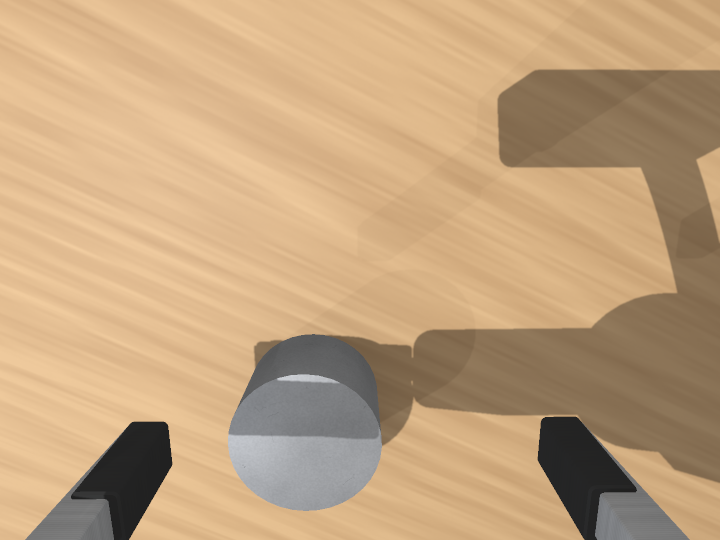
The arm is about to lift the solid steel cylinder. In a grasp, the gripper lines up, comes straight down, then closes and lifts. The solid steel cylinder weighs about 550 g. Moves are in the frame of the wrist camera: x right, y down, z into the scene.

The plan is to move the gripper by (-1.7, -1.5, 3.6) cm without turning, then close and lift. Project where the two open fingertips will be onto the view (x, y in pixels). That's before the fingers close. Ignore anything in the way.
(162, 363) and (452, 360)

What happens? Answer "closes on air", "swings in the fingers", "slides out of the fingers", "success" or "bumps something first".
slides out of the fingers

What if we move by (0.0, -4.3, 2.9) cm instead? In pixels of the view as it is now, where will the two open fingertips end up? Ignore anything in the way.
(204, 282) and (507, 280)

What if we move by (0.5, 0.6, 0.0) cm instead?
(189, 464) and (556, 460)

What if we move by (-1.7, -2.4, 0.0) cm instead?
(108, 357) and (476, 353)

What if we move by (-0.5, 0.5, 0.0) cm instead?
(152, 462) and (519, 458)

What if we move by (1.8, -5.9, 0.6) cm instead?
(241, 228) and (592, 225)

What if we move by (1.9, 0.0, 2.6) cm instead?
(258, 416) and (566, 412)

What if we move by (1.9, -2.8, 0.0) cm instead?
(241, 341) and (608, 337)
